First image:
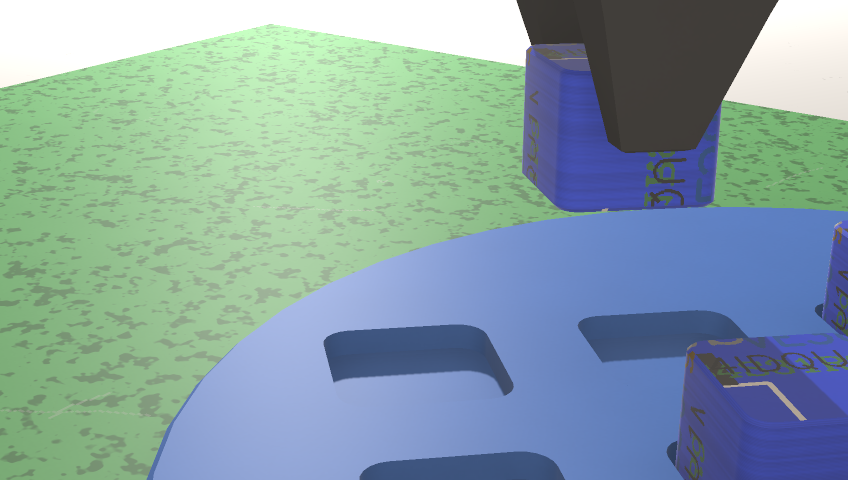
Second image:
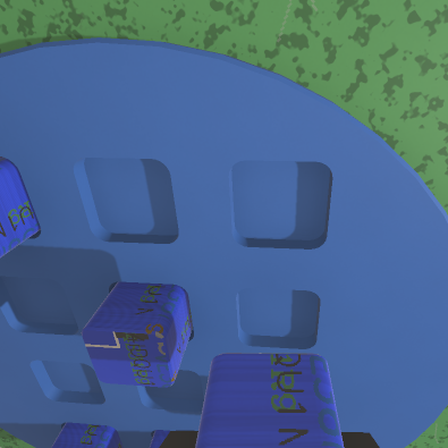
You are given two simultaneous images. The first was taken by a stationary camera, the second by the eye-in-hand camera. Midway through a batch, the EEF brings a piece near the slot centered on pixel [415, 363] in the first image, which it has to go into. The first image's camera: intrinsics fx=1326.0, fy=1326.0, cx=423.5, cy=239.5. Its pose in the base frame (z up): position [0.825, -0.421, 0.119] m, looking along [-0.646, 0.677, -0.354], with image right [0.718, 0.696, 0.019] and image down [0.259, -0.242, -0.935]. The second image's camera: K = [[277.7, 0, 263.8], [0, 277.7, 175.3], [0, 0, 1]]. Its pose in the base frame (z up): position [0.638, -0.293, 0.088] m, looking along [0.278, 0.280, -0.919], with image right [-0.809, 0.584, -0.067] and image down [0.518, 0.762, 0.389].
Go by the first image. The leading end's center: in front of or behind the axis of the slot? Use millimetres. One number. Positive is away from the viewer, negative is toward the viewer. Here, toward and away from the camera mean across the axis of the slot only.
7.9

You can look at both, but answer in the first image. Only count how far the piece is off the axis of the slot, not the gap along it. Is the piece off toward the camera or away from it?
away

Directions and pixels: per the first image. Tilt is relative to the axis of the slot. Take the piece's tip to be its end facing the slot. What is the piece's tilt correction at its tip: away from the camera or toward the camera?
The tip needs 3.1° away from the camera.

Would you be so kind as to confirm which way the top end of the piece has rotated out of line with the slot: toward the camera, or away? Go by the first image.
Away

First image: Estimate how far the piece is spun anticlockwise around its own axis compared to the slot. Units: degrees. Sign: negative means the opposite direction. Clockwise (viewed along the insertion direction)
0.2
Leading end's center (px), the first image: (614, 188)
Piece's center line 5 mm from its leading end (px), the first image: (615, 162)
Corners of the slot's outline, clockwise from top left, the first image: (320, 332), (480, 322), (520, 396), (340, 409)
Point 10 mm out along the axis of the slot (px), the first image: (416, 315)
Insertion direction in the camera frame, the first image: [-0.02, 0.94, 0.35]
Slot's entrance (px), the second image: (279, 207)
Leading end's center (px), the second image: (269, 388)
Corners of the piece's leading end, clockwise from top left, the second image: (213, 352), (325, 353), (318, 418), (221, 417)
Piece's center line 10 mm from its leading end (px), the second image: (269, 433)
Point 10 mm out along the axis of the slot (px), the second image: (279, 224)
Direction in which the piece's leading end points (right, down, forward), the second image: [0.01, -0.39, 0.92]
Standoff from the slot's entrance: 34.3 mm
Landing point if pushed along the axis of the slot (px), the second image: (273, 291)
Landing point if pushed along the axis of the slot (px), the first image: (602, 354)

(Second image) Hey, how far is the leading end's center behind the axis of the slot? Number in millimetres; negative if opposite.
36.8

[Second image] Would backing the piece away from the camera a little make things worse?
Yes
